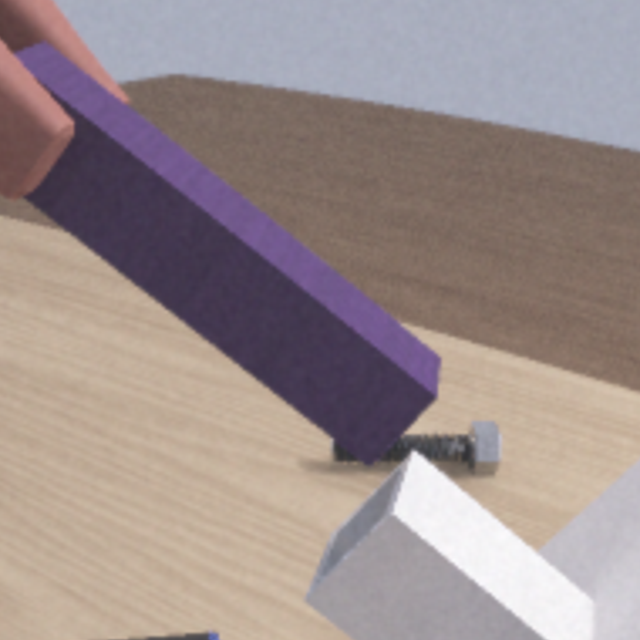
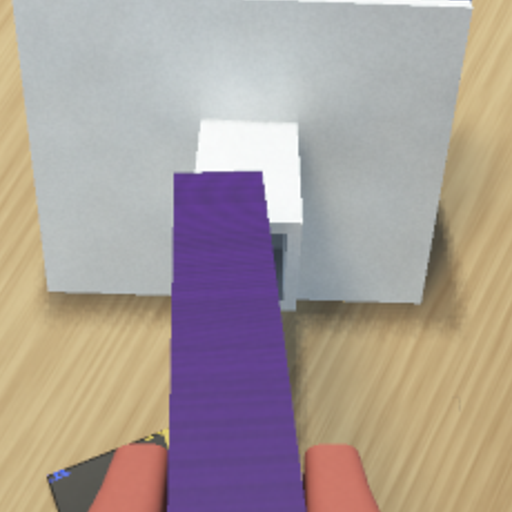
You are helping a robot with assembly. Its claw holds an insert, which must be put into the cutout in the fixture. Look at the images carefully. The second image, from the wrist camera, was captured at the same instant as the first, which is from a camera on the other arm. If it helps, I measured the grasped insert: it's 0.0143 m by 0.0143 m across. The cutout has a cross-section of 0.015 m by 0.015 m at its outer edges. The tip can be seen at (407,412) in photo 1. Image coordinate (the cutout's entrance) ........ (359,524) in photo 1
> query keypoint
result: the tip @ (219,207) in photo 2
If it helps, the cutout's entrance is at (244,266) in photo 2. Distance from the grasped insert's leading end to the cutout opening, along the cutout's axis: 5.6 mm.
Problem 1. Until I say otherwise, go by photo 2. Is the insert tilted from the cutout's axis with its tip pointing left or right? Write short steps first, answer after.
Tip at (219,207)
50 mm back along its center line: (231,424)
If it were straight, that would be at (203,425)
The difference has a component of 27.5 px right
At about 8.03 px/mm, that's 27.5 / 8.03 = 3.4 mm
Its rear end leans asin(3.4 / 50) = 4° that way, so its tip points left
Answer: Left
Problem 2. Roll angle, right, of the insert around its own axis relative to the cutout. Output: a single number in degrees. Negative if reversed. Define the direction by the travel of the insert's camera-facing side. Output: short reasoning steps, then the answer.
Across its tip, its midline runs from (176,208) to (262,205)
Matched to the cutout, that would run from (176,207) to (262,207)
So it's rolled about 2° left
Answer: -2
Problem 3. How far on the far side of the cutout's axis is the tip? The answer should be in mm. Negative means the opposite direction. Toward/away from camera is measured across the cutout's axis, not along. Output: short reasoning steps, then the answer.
Photo 2: tip at (219,207), cutout at (244,266)
Photo 1: tip at (407,412), cutout at (359,524)
Let g be the gap along the axis, d the offset away from photo 2's camera, and s the offset to the right in photo 2
s ≈ -4.8 mm
In photo 2 it looks -9.8 mm out along the axis: 0.59 g + 0.8 d + 0.02 s = -9.8
In photo 1 it looks 4.7 mm out along the axis: 0.98 g + 0.09 d - 0.16 s = 4.7
Solving: g = 5.5 mm, d = -16.2 mm
Answer: -16.2
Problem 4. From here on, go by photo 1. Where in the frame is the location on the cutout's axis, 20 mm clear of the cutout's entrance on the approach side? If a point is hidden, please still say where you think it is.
(252,436)
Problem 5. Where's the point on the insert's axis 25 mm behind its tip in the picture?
(269,302)
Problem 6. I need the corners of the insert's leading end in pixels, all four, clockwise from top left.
(442,358), (438,398), (370,469), (379,425)
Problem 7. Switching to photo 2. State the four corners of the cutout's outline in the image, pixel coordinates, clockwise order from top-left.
(203,231), (287,234), (283,300), (203,297)
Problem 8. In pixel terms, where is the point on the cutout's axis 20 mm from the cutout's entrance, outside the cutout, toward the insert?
(242,338)
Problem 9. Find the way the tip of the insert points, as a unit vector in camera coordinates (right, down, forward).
[-0.07, -0.59, 0.80]
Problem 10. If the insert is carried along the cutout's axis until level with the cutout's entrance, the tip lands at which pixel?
(221,189)
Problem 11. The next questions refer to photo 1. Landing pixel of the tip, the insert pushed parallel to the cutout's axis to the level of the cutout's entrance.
(437,437)
